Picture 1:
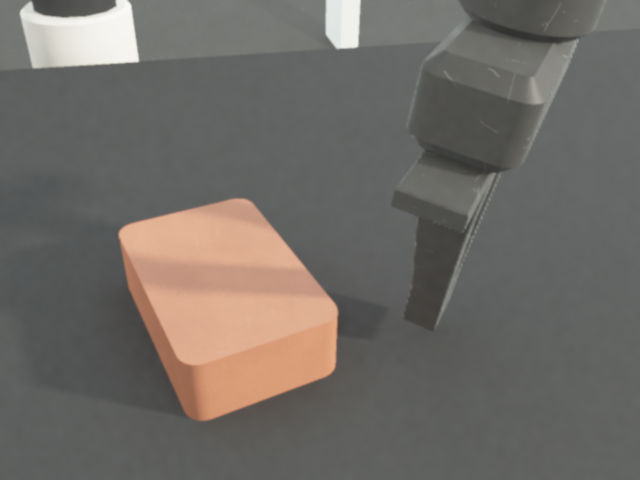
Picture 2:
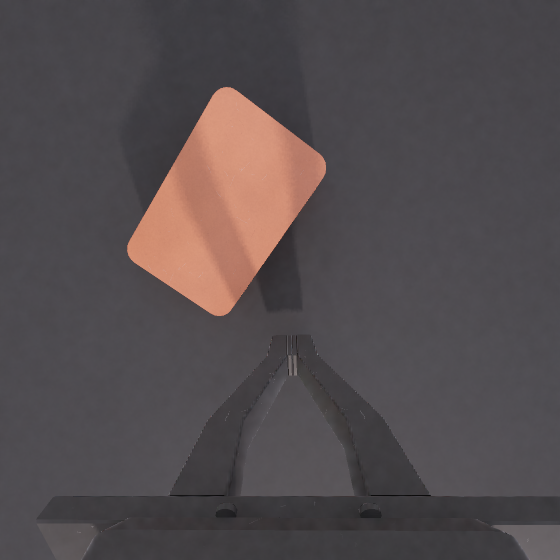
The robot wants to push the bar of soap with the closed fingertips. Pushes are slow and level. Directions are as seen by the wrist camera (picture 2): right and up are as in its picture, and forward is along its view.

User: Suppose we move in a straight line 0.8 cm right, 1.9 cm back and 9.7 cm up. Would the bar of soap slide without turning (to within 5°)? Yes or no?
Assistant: No

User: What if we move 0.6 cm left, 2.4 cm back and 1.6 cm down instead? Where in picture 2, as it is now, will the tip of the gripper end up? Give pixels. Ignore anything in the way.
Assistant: (282, 390)

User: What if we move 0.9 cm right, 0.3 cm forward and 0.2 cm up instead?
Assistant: (307, 340)

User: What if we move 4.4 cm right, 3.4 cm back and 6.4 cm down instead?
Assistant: (391, 506)

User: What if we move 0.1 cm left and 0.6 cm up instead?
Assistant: (290, 334)

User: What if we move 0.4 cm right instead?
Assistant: (299, 344)
